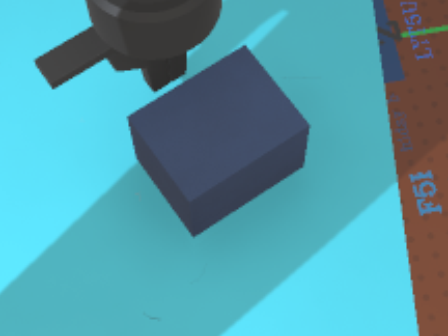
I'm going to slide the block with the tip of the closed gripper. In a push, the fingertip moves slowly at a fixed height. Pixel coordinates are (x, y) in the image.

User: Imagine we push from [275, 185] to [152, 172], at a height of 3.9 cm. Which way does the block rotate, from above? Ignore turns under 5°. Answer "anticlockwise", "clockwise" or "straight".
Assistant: clockwise

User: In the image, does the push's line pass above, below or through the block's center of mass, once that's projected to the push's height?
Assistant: Below it

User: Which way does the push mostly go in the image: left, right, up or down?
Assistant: left
